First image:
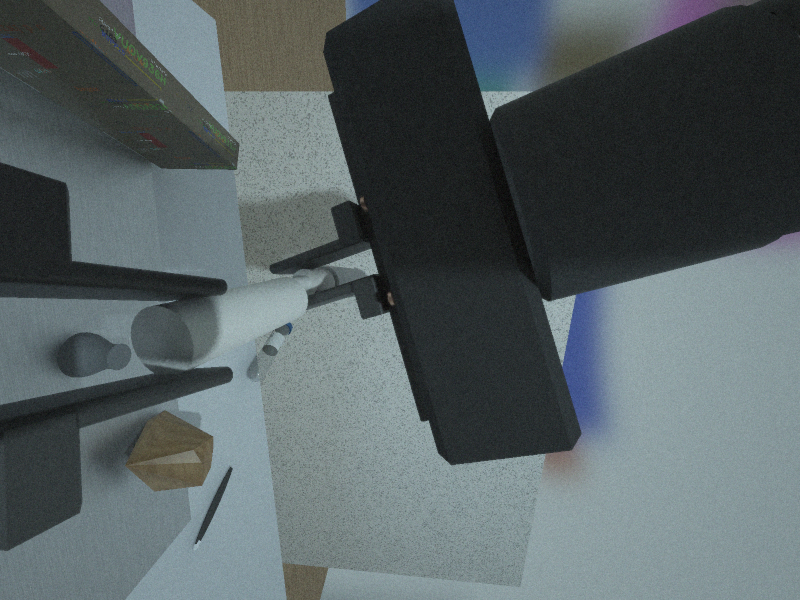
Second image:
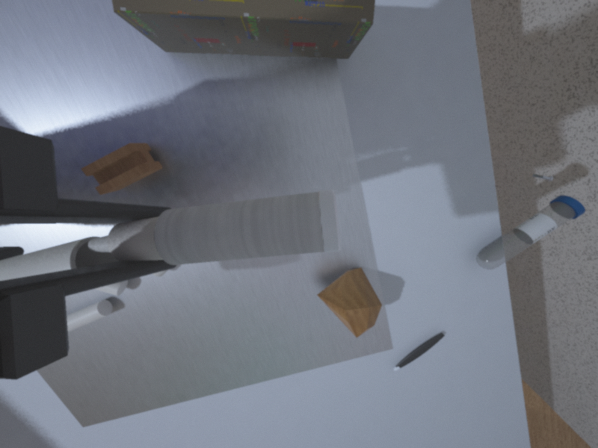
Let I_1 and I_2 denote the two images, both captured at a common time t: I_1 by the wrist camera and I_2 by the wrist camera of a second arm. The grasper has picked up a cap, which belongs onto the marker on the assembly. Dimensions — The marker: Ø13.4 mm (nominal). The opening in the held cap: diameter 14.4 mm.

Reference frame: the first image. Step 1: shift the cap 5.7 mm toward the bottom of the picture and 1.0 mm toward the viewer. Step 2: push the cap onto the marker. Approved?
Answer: No. That move goes the wrong way. Swing the cap's tail end 8 degrees toward the top of the picture, pivoting on its leading end. Shift the cap 5.7 mm toward the top of the picture and 1.0 mm toward the viewer. Then slide it straight on.
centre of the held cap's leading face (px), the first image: (287, 298)
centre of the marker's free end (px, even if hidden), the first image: (290, 283)
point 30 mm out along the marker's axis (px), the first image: (237, 284)
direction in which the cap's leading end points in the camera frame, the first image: [0.20, -0.19, 0.96]
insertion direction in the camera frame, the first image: [0.20, -0.06, 0.98]
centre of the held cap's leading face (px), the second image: (99, 261)
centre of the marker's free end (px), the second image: (94, 245)
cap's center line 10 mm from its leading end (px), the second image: (74, 267)
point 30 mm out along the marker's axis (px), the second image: (14, 253)
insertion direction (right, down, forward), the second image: [0.99, -0.10, -0.12]
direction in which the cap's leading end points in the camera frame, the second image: [0.96, -0.23, -0.16]
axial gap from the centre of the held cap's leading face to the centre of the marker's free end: 1.2 mm
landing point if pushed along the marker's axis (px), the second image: (102, 260)
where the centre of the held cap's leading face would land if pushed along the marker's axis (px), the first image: (289, 298)
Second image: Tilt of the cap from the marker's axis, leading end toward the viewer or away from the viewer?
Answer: toward
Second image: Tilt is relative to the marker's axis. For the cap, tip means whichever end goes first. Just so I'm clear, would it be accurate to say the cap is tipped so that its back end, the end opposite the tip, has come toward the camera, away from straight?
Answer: No
